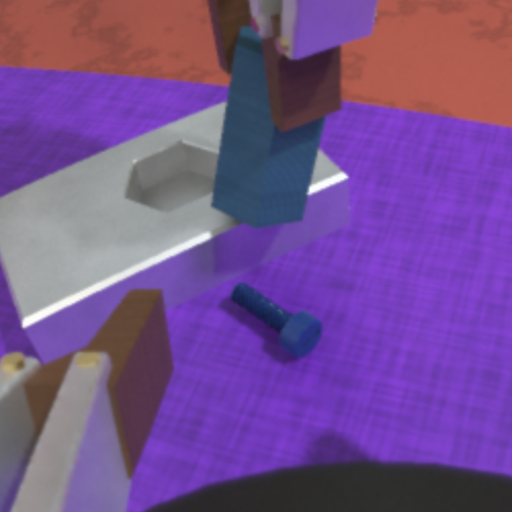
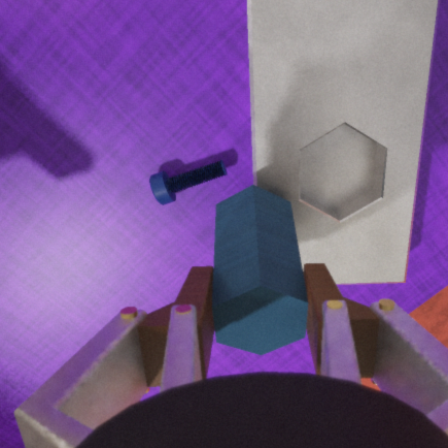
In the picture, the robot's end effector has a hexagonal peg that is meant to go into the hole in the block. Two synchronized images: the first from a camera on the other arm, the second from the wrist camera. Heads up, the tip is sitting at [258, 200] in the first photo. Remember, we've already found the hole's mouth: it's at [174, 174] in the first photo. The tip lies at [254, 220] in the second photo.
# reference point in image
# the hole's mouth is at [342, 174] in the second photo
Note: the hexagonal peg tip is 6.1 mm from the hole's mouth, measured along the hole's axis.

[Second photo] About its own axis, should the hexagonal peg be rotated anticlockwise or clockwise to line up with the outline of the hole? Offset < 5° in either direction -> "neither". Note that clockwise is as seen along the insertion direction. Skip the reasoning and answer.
neither
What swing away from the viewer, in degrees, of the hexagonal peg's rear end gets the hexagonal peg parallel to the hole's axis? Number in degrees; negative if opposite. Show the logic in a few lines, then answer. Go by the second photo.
Tip at [254, 220]
50 mm back along its center line: [259, 303]
If it were straight, that would be at [254, 266]
The difference has a component of 39.8 px away from the viewer
At about 2.58 px/mm, that's 39.8 / 2.58 = 15.4 mm
Its rear end leans asin(15.4 / 50) = 18° that way, so its tip points toward the viewer
Answer: -18
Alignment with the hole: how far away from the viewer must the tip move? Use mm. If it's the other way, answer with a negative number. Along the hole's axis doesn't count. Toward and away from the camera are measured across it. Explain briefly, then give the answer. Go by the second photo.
The second photo: tip at [254, 220], hole at [342, 174]
The first photo: tip at [258, 200], hole at [174, 174]
Let g be the gap along the axis, d the offset away from the second photo's camera, and s the offset to the right in the second photo
s ≈ -43.6 mm
In the second photo it looks -10.4 mm out along the axis: 0.29 g + 0.89 d + 0.36 s = -10.4
In the first photo it looks -16.5 mm out along the axis: 0.79 g + 0.32 d + 0.52 s = -16.5
Solving: g = 6.2 mm, d = 3.9 mm
Answer: -3.9
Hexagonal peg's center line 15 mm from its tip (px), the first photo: [264, 163]
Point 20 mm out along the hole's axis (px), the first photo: [164, 133]
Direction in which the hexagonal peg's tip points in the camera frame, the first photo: [-0.25, 0.77, 0.58]
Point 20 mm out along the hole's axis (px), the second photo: [351, 185]
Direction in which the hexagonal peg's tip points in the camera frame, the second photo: [-0.09, -0.68, 0.73]
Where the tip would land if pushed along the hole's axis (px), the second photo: [254, 216]
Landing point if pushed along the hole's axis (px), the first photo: [260, 212]
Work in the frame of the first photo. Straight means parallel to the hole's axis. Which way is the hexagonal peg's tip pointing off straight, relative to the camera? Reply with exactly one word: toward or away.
toward
